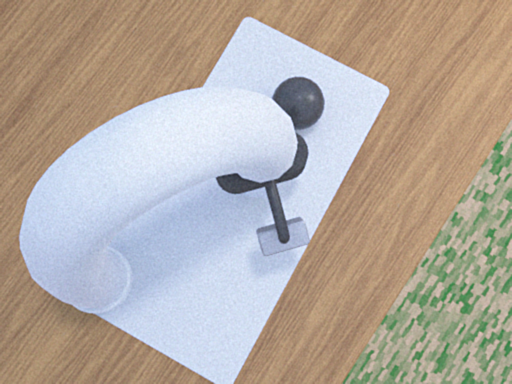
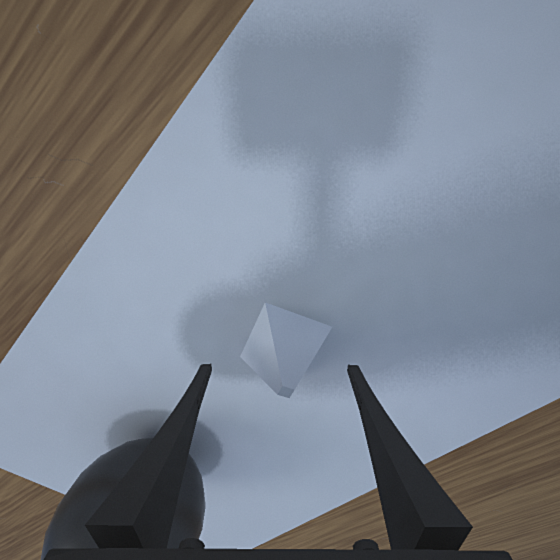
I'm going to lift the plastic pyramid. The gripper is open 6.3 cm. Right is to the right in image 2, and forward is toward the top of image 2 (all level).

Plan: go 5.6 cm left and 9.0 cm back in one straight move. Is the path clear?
No.
